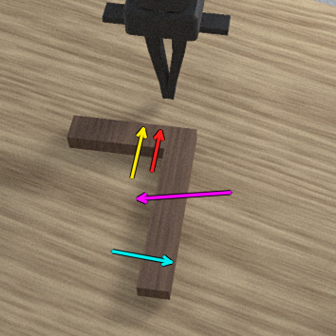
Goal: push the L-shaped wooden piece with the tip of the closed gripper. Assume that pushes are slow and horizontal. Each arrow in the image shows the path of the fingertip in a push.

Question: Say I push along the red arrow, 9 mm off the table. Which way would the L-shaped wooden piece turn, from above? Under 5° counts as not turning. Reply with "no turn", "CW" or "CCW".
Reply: no turn
